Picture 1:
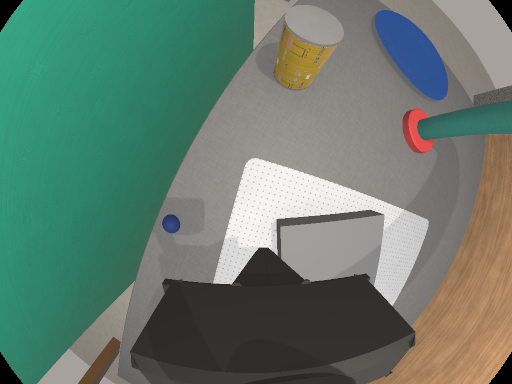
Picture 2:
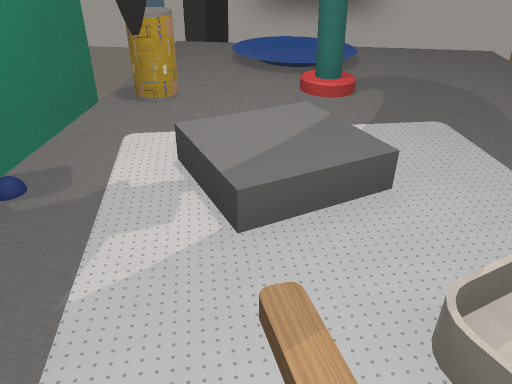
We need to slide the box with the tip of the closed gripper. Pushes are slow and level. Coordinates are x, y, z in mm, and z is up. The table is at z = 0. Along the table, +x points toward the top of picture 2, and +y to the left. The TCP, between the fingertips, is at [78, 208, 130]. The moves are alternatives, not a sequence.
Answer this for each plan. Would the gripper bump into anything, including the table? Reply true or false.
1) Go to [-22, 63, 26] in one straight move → true
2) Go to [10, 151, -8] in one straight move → true
